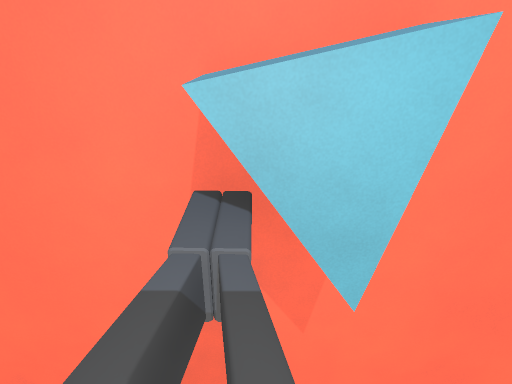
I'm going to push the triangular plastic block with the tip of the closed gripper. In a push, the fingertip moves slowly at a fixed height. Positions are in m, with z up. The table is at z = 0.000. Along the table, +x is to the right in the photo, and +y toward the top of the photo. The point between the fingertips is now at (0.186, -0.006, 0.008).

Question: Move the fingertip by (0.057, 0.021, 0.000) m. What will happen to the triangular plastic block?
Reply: It slides, and turns counterclockwise by about 55° (seen from above).
